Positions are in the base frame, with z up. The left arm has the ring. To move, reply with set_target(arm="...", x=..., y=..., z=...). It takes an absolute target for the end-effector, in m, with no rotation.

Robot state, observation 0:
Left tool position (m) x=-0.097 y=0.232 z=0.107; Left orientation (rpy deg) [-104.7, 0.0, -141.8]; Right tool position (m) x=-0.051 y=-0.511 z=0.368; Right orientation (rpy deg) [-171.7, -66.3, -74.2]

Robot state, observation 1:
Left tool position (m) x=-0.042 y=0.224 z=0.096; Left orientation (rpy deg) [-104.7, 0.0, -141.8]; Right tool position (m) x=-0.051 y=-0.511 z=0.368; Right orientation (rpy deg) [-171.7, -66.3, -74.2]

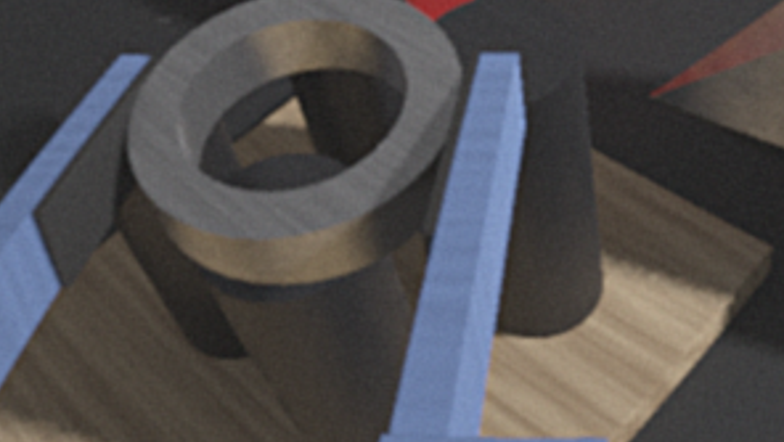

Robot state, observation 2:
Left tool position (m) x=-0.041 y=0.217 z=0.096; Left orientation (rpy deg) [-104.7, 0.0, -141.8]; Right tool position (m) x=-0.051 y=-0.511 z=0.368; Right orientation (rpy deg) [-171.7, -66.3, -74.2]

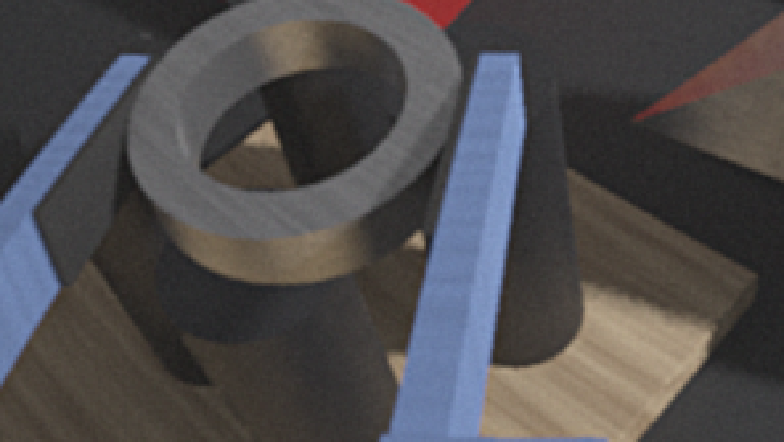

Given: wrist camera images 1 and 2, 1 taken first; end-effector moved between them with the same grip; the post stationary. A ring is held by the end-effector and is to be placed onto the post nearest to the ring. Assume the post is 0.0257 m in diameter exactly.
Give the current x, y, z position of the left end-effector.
x=-0.041 y=0.217 z=0.096

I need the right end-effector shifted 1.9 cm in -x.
set_target(arm="right", x=-0.070, y=-0.511, z=0.368)

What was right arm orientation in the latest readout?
[-171.7, -66.3, -74.2]

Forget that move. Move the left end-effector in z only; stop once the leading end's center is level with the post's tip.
set_target(arm="left", x=-0.041, y=0.217, z=0.074)
